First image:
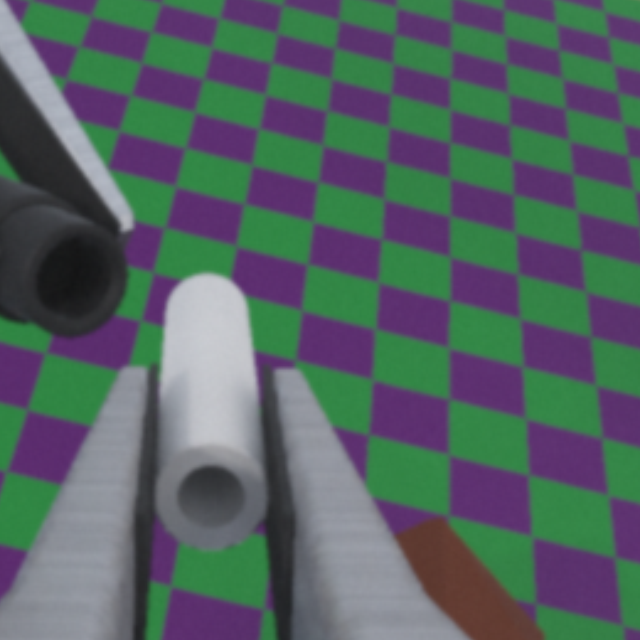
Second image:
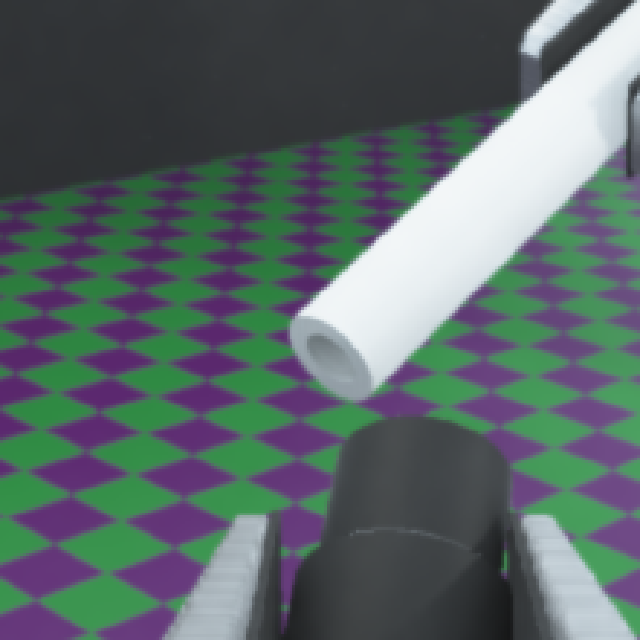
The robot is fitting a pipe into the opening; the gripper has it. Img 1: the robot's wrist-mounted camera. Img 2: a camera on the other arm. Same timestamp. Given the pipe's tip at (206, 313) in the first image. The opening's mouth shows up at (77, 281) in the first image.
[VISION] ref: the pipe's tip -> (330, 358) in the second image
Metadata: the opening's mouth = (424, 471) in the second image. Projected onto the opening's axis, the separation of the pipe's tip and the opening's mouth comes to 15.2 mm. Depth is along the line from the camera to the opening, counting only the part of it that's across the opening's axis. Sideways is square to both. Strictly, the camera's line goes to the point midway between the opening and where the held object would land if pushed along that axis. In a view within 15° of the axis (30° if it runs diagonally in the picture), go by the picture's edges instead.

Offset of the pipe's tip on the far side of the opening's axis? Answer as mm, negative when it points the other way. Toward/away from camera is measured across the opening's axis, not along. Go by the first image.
+10.9

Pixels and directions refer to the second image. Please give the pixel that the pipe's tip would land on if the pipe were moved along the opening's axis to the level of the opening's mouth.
(305, 479)

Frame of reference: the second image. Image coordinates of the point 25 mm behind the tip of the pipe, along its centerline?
(482, 212)

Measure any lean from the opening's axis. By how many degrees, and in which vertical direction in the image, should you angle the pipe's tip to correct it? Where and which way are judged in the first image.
14° down

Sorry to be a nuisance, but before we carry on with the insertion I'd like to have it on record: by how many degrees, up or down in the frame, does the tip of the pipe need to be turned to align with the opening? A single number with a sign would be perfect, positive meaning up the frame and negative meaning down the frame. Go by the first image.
-14°

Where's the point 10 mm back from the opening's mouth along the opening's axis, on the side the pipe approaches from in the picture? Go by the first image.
(112, 298)

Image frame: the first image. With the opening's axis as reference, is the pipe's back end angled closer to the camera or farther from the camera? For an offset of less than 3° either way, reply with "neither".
Closer

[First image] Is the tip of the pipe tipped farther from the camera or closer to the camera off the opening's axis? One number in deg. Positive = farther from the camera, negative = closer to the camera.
+28

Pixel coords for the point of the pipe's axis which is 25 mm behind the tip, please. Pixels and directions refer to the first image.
(208, 369)

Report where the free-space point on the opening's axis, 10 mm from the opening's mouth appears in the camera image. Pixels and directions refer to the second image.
(437, 388)

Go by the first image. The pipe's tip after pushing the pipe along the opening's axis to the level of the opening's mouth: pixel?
(150, 287)

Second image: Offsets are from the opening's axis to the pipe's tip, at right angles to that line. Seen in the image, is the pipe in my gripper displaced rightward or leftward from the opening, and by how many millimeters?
Leftward, 10.5 mm

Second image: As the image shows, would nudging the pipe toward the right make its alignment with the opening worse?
No
